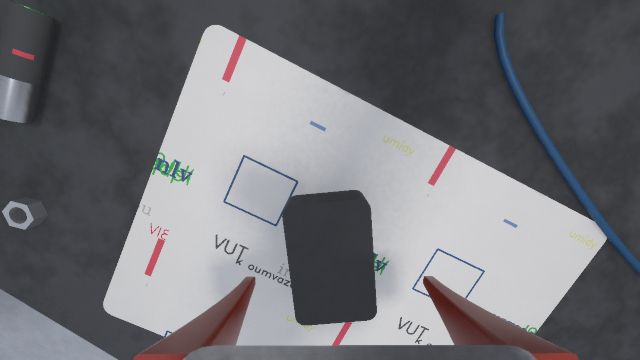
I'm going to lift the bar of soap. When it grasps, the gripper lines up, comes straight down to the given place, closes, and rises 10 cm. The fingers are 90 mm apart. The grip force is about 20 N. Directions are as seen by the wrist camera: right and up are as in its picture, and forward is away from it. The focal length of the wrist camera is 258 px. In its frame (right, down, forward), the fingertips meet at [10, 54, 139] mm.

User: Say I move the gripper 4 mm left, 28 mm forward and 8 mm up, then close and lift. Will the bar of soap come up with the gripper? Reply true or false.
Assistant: false

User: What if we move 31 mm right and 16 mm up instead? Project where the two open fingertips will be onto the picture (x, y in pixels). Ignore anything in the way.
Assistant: [312, 251] and [480, 250]

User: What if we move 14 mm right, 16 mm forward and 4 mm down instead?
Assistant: [285, 276] and [435, 276]

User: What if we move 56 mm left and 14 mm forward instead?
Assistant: [166, 271] and [318, 270]

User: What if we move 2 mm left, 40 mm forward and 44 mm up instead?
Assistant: [266, 194] and [396, 194]
